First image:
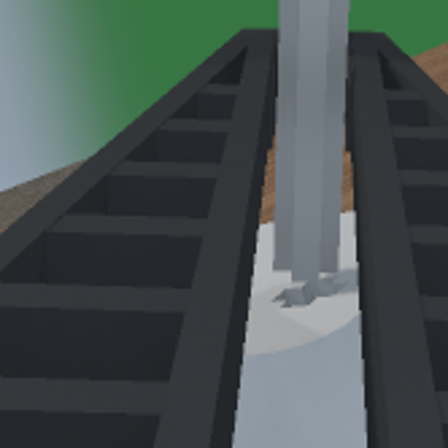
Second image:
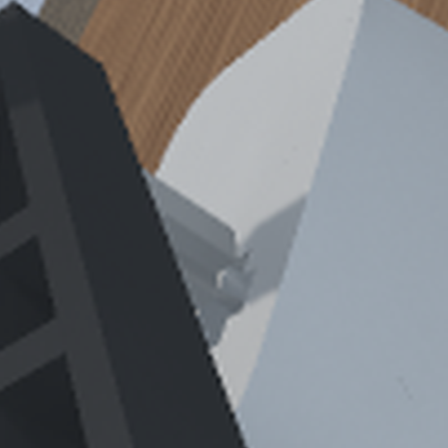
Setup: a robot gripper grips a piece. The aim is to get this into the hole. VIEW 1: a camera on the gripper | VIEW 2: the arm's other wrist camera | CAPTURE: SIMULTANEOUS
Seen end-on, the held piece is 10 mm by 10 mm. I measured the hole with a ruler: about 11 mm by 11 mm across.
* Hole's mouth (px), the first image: (309, 292)
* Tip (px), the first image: (305, 265)
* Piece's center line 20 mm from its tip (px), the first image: (309, 144)
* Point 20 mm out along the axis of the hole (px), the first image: (278, 165)
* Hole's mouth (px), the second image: (223, 303)
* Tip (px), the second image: (199, 268)
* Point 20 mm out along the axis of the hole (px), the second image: (54, 215)
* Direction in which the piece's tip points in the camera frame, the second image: [0.72, 0.55, 0.43]
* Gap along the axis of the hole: 3.3 mm
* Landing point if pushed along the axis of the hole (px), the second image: (225, 281)
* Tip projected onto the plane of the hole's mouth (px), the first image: (310, 285)
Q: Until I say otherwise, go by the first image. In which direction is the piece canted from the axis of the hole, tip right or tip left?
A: Left
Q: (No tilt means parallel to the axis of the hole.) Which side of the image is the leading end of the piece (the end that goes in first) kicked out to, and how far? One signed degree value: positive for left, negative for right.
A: 14°
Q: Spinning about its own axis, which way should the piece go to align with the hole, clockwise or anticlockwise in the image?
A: It should go clockwise.
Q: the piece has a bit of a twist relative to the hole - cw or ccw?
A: ccw
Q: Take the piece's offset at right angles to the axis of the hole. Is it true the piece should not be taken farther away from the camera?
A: Yes
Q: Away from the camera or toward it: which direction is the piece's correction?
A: Toward the camera.
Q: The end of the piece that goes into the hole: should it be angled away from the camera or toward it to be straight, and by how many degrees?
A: Toward the camera, 14°
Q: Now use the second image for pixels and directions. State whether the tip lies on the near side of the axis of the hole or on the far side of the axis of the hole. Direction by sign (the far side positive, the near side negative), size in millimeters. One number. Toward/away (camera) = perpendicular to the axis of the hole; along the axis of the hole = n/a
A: +2.3
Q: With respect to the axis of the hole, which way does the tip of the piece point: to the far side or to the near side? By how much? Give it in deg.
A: 20° to the far side
